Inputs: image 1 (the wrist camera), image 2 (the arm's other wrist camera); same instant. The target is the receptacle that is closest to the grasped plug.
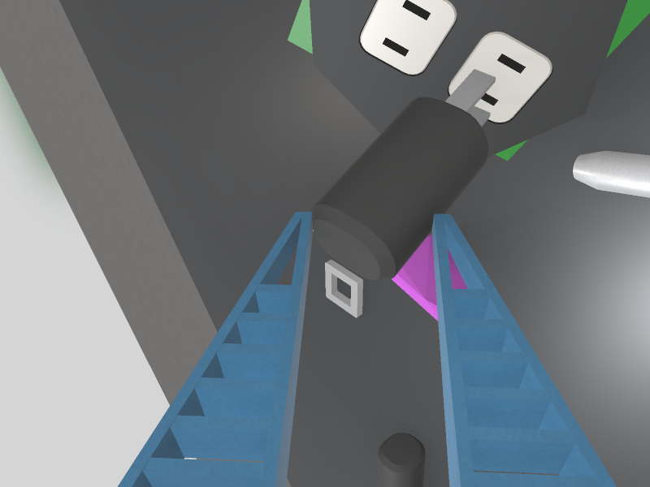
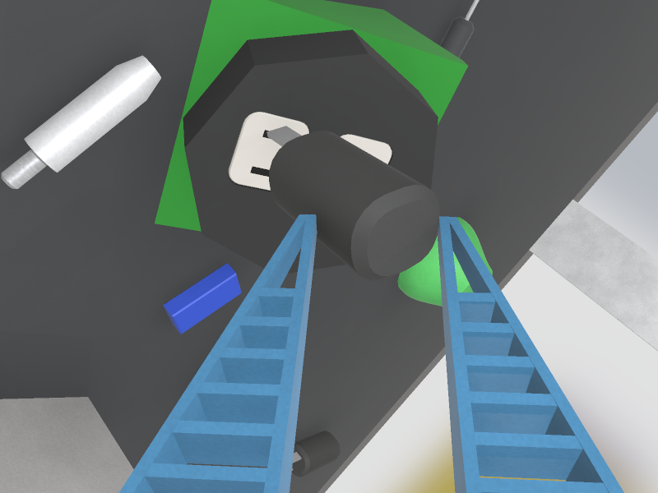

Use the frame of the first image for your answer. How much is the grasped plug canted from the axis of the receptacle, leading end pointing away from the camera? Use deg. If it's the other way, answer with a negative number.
-9

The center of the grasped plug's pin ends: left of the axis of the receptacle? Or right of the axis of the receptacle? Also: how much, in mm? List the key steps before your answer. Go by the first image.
Leading end at [483, 92], receptacle at [497, 80]
Gap along the axis ≈ 2.9 mm
Pushed straight in, it lands at [485, 86]
Its miss has a component of 10.6 px left
Scale that way ≈ 3.77 px/mm
Offset = 10.6 / 3.77 = 2.8 mm
Final answer: Left, 2.8 mm

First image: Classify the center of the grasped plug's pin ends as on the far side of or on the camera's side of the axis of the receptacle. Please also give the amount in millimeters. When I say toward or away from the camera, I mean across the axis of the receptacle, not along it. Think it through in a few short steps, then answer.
The first image: leading end at [483, 92], receptacle at [497, 80]
The second image: leading end at [279, 150], receptacle at [268, 154]
Let g be the gap along the axis, d the offset away from the first image's camera, and s the offset to the right in the first image
s ≈ -2.8 mm
In the first image it looks 3.8 mm out along the axis: 0.58 g + 0.81 d + 0.01 s = 3.8
In the second image it looks -0.3 mm out along the axis: 0.52 g - 0.84 d - 0.16 s = -0.3
Solving: g = 2.9 mm, d = 2.7 mm
Final answer: Far side, 2.7 mm

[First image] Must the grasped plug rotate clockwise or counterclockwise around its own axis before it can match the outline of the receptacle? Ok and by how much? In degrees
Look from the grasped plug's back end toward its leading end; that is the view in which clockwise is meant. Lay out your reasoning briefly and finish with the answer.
Across its leading end, its midline runs from [472, 88] to [493, 97]
Matched to the receptacle, that would run from [474, 85] to [492, 100]
So it's rolled about 24° counterclockwise
Final answer: Clockwise, 24 deg

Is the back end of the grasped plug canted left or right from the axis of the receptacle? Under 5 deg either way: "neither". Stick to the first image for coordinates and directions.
Left

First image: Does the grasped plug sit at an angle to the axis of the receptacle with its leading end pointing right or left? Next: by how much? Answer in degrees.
Right, 19 deg
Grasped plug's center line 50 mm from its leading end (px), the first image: [373, 218]
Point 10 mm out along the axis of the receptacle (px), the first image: [491, 103]
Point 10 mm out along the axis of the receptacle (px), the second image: [273, 172]
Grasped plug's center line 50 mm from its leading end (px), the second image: [375, 219]
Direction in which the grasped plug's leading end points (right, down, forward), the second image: [-0.52, -0.43, 0.74]
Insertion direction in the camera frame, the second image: [-0.21, -0.62, 0.76]
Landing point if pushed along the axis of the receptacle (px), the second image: [278, 146]
